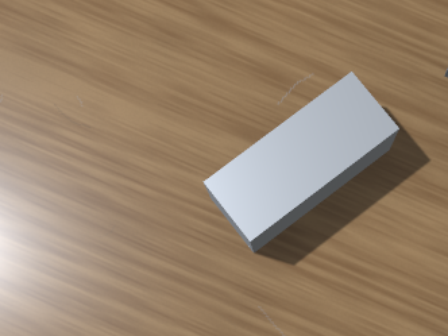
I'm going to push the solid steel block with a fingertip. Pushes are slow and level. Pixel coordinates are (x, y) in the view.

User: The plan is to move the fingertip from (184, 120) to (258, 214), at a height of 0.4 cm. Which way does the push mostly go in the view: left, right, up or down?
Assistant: down

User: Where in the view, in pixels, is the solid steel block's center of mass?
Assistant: (301, 165)

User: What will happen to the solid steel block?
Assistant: It slides, and turns counterclockwise by about 45° (seen from above).
